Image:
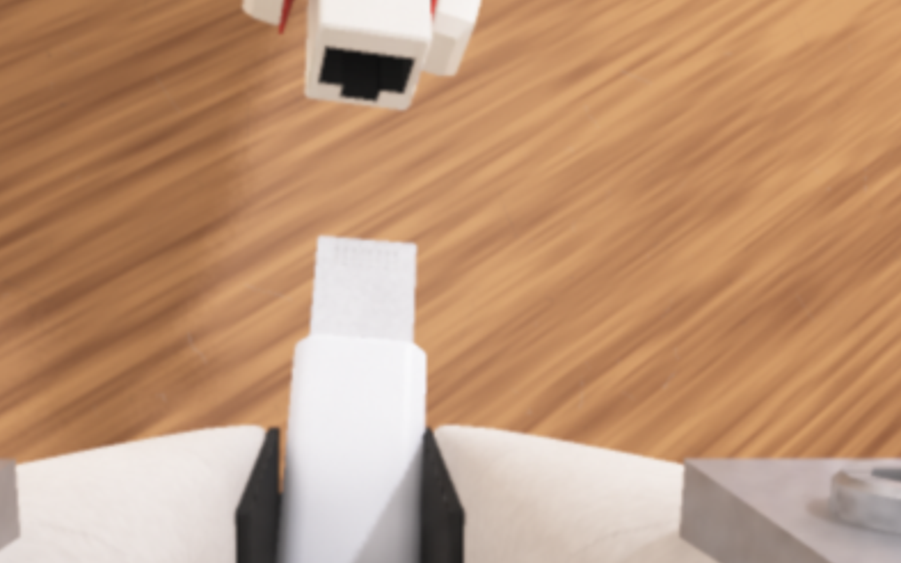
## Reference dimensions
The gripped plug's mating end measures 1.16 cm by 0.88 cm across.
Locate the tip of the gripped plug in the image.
(365, 255)
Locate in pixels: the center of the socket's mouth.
(365, 70)
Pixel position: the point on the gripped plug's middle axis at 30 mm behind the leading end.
(351, 482)
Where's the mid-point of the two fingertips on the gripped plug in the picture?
(349, 503)
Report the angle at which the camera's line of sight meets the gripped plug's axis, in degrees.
54°
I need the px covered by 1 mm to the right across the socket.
7.5
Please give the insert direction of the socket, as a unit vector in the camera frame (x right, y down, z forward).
[0.01, -0.93, 0.38]
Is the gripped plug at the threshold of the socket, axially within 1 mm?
No
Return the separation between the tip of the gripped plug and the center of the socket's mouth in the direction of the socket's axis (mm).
28.4 mm
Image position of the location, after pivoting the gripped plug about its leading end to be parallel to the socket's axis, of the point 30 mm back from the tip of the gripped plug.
(363, 489)
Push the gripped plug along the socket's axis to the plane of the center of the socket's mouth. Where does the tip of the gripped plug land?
(366, 70)
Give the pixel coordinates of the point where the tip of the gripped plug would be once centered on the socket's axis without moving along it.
(364, 255)
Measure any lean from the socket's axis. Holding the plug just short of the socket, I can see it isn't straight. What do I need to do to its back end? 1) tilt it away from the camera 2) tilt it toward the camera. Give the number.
1
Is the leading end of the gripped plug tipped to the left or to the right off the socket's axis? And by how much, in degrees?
Right, 3°
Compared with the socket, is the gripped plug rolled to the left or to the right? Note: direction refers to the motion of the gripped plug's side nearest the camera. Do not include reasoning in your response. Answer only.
Left
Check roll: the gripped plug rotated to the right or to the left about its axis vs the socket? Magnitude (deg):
Left, 6°
